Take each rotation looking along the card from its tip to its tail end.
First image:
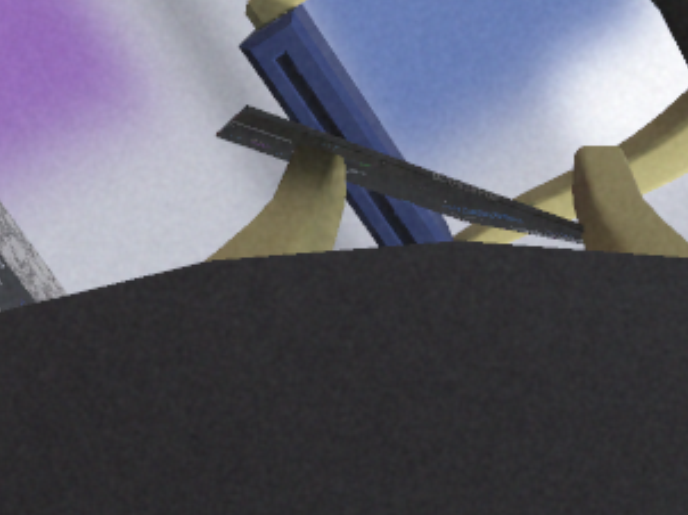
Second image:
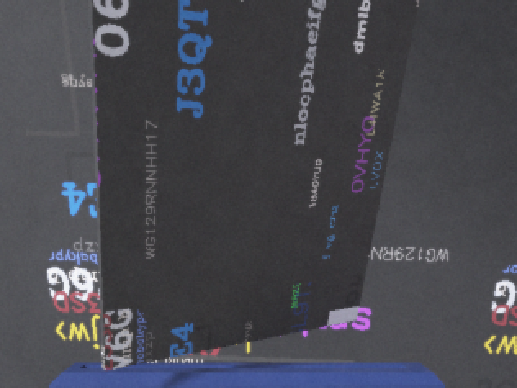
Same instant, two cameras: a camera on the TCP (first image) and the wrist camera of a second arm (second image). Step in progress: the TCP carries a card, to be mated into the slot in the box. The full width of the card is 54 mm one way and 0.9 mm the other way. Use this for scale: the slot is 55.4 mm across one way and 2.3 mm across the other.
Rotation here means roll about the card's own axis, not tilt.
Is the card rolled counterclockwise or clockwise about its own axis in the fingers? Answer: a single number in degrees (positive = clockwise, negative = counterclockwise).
-19.0
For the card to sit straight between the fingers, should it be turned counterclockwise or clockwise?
Clockwise
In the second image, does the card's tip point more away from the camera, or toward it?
Away
